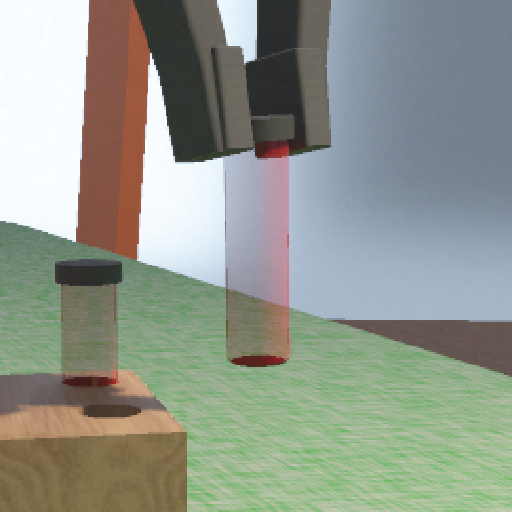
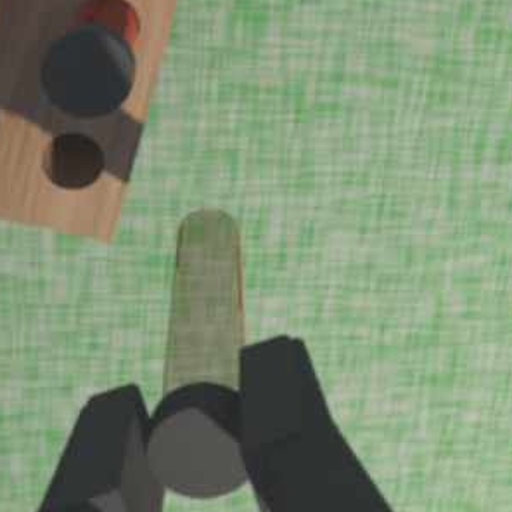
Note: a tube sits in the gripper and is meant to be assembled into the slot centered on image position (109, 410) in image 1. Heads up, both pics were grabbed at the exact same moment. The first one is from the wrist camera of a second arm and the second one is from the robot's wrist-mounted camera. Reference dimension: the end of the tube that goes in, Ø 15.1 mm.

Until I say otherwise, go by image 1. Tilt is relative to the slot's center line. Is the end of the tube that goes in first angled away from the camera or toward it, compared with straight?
away
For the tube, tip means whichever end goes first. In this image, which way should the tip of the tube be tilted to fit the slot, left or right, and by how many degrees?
Left, 2 degrees
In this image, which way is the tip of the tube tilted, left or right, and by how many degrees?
Right, 2 degrees
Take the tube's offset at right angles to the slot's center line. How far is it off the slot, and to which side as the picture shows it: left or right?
36.3 mm to the right
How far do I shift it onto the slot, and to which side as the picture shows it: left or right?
36.3 mm to the left
